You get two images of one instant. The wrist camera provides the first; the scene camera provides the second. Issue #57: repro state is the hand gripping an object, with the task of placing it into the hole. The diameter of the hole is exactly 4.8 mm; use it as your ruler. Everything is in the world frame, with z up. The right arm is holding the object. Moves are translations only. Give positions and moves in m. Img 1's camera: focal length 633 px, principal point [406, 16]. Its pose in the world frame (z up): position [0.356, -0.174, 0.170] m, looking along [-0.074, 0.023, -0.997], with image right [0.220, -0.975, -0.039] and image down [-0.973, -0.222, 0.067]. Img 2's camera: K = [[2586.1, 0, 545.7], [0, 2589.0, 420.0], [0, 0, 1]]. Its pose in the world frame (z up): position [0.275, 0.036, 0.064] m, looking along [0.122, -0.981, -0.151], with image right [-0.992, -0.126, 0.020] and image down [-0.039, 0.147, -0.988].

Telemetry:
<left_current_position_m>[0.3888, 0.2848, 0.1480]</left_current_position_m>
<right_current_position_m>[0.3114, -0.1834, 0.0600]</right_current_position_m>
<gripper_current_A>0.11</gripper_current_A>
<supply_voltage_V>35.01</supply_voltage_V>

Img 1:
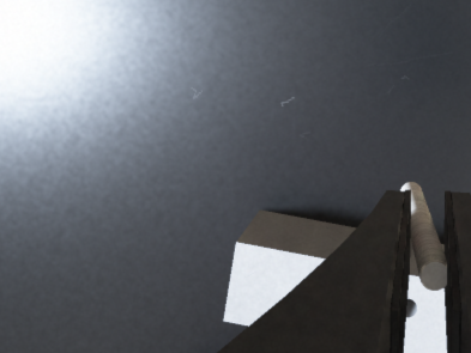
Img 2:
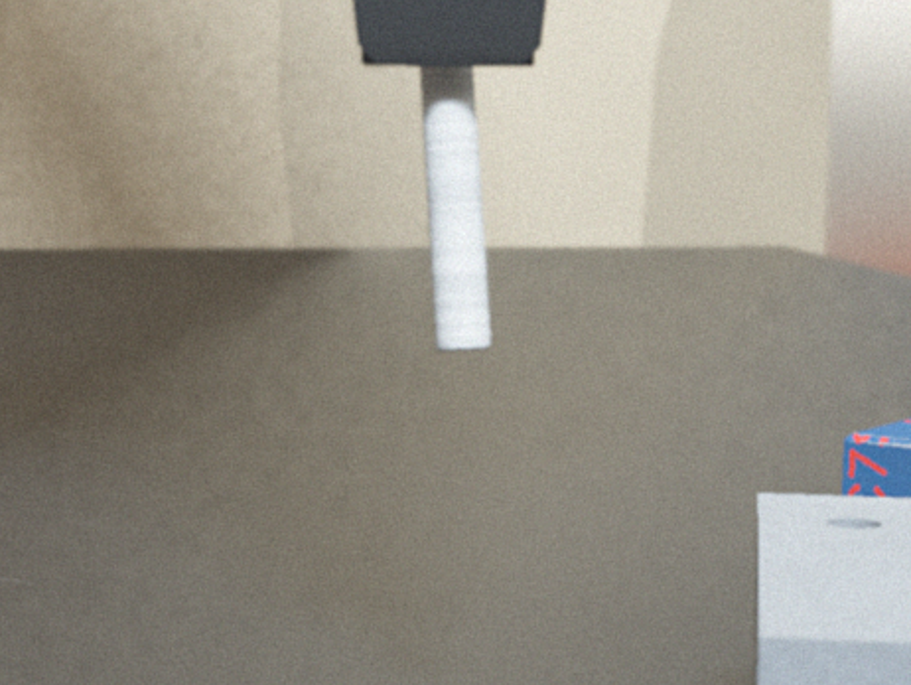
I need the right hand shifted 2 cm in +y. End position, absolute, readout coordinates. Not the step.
[0.3114, -0.1634, 0.0600]
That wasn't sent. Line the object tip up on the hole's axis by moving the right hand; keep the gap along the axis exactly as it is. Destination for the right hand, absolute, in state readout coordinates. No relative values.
[0.2778, -0.1896, 0.0600]
